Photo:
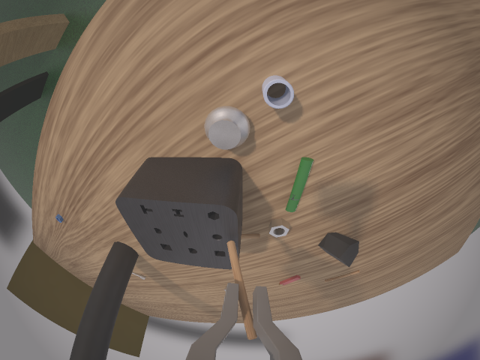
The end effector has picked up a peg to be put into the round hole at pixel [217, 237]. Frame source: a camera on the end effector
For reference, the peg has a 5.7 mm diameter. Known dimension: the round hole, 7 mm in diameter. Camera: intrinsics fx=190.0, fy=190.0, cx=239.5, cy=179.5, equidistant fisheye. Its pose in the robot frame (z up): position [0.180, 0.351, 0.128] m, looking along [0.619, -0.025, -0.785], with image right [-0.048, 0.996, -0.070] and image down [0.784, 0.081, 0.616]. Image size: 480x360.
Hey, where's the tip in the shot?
[230, 241]
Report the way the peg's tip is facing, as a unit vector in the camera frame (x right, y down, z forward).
[-0.20, -0.64, 0.74]
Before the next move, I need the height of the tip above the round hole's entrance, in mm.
1.9
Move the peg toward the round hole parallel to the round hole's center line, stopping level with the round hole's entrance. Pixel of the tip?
[230, 239]
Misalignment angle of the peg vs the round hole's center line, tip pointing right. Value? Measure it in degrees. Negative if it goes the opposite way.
-16
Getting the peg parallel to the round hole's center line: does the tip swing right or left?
right
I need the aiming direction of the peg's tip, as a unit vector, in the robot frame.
[-0.04, -0.27, -0.96]
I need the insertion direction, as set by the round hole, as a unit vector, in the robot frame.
[0.00, 0.00, -1.00]
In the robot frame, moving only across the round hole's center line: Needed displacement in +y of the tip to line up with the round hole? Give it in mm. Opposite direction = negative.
-10.1
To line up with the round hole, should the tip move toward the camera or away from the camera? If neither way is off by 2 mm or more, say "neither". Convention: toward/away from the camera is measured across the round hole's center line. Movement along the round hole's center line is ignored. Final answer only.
neither
